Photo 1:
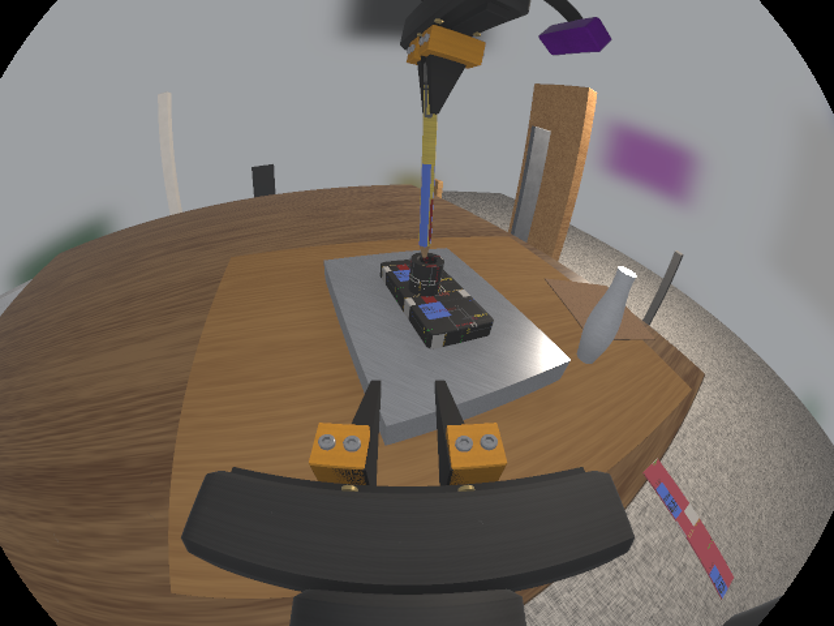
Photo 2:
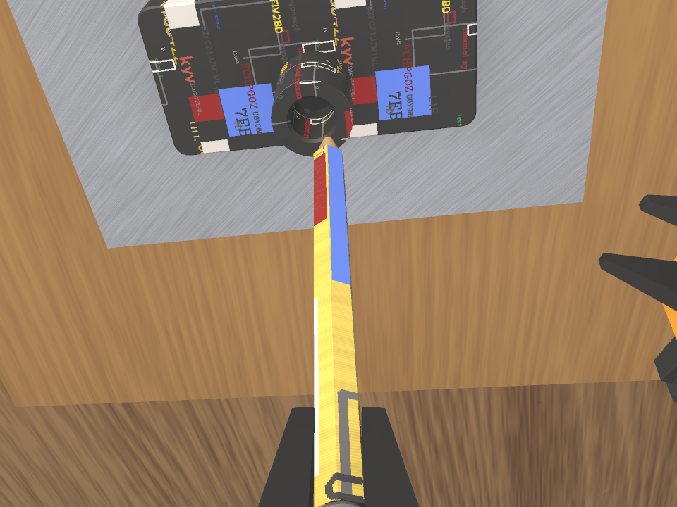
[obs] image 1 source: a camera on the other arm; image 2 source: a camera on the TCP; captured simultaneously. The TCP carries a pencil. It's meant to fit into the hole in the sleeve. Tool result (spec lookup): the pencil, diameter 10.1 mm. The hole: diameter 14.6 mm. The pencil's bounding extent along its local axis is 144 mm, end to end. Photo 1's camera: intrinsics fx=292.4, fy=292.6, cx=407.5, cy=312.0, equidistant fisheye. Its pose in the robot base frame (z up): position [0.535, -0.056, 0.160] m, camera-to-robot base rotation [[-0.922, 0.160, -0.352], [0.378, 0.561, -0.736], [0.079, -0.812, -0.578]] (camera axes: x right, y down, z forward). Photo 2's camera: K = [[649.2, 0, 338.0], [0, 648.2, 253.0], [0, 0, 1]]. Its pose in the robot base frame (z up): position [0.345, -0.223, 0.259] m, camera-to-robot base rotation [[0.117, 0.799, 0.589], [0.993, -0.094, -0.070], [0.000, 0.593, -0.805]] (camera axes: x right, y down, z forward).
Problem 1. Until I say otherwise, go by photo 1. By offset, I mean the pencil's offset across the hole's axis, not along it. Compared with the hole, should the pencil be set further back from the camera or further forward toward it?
Further back
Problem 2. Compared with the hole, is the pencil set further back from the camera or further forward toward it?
Further forward
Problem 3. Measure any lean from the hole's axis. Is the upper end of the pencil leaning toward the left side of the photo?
Yes
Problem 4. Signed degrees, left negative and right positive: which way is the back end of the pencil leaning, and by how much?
-3°
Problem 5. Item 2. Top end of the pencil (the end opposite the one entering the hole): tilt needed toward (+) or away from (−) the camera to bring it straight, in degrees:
-3°
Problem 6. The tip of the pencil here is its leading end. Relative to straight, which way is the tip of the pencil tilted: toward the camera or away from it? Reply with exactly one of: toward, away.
away
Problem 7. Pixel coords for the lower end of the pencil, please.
[424, 260]
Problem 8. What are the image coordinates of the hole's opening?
[427, 259]
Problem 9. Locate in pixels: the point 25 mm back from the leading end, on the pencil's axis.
[425, 230]
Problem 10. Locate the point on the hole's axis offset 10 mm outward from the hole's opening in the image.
[429, 247]
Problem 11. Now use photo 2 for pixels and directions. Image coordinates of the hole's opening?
[312, 119]
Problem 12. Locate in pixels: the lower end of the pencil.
[327, 135]
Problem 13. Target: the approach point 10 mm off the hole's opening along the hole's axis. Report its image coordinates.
[311, 133]
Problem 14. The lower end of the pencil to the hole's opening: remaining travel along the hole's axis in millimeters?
1.2 mm
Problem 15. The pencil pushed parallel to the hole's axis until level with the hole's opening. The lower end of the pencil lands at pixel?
[327, 133]
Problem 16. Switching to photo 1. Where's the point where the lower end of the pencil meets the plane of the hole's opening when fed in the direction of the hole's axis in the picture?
[424, 262]
